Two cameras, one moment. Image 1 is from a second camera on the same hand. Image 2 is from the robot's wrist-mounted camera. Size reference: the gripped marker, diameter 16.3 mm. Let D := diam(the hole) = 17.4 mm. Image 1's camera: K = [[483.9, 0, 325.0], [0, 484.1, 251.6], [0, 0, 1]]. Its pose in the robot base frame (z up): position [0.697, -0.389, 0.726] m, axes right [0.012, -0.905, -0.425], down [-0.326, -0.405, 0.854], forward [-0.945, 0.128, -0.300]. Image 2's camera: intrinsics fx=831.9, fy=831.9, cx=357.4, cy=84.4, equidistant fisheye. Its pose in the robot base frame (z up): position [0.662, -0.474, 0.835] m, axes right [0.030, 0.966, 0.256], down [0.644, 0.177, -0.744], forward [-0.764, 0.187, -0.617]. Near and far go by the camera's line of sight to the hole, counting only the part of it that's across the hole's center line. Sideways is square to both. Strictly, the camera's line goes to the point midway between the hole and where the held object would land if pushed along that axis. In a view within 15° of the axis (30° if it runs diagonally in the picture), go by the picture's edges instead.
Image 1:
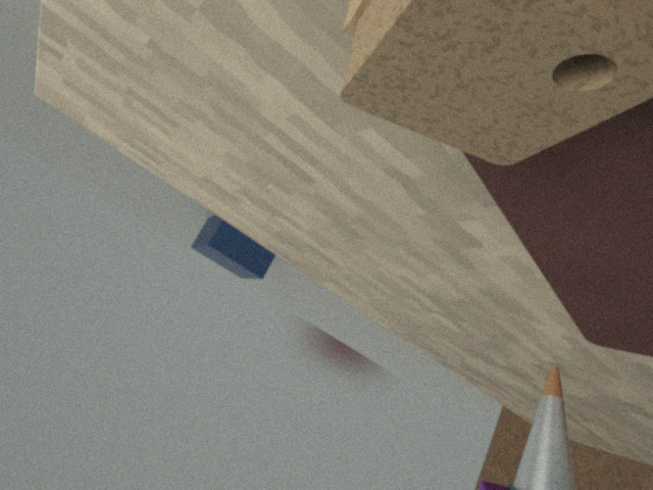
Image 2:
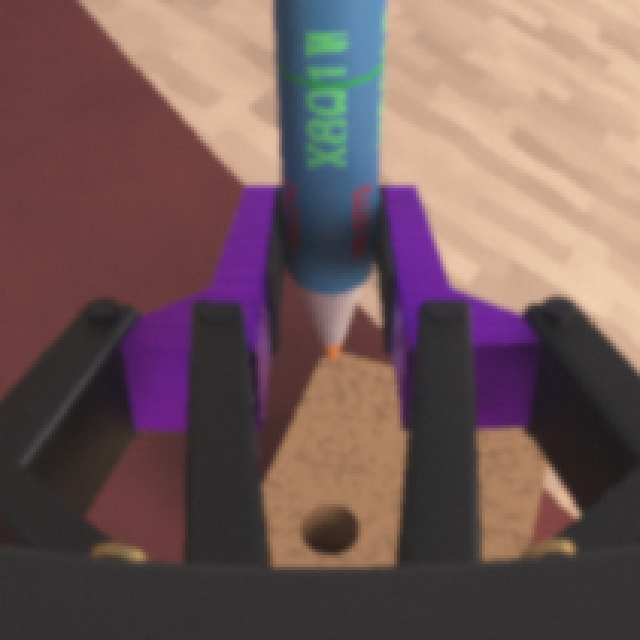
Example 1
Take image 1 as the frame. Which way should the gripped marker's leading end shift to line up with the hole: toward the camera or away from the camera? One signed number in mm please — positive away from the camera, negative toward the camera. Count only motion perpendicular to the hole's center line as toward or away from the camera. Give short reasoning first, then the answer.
Image 1: leading end at (555, 366), hole at (583, 73)
Image 2: leading end at (331, 358), hole at (330, 529)
Let g be the gap along the axis, d the offset away from image 1's camera, and s the offset to the right in image 1
s ≈ 0.3 mm
In image 1 it looks 70.3 mm out along the axis: 0.81 g + 0.59 d = 70.3
In image 2 it looks 35.9 mm out along the axis: 0.41 g + 0.82 d - 0.4 s = 35.9
Solving: g = 86.2 mm, d = 0.8 mm
Answer: -0.8
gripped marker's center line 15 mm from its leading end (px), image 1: (550, 427)
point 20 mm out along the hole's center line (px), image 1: (577, 132)
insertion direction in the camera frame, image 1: [0.22, -0.95, 0.24]
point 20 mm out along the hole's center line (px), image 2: (330, 499)
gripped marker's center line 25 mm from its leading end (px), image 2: (330, 280)
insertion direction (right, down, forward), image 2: [-0.04, 0.82, 0.58]
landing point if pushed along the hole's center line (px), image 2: (328, 527)
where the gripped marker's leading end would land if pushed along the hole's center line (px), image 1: (584, 74)
